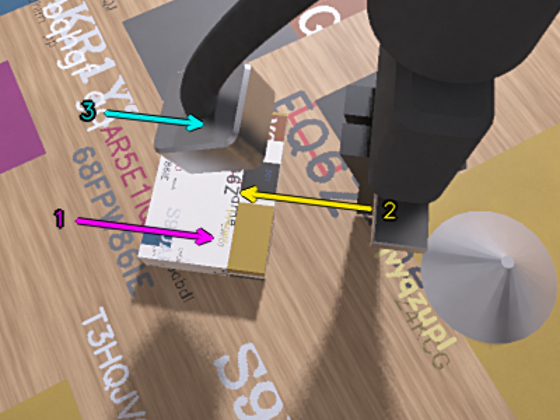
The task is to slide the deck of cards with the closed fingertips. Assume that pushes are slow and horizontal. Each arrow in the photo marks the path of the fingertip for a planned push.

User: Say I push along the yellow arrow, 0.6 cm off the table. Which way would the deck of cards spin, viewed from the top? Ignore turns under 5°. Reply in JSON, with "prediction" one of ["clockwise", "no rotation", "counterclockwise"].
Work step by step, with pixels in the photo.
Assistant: The push goes from (369, 208) to (243, 193).
In the photo, it goes mostly left.
The center of mass is at (218, 187).
The push's line passes through the center of mass.
Pushing left, through the center of mass, slides it with almost no turn.
Answer: {"prediction": "no rotation"}
